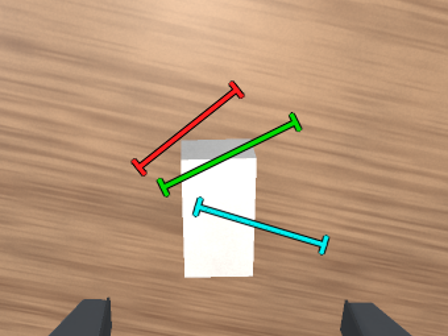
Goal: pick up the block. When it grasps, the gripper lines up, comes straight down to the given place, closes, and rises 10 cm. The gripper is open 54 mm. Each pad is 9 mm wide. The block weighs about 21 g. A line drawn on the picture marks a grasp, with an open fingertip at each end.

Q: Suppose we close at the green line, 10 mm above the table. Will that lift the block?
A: No
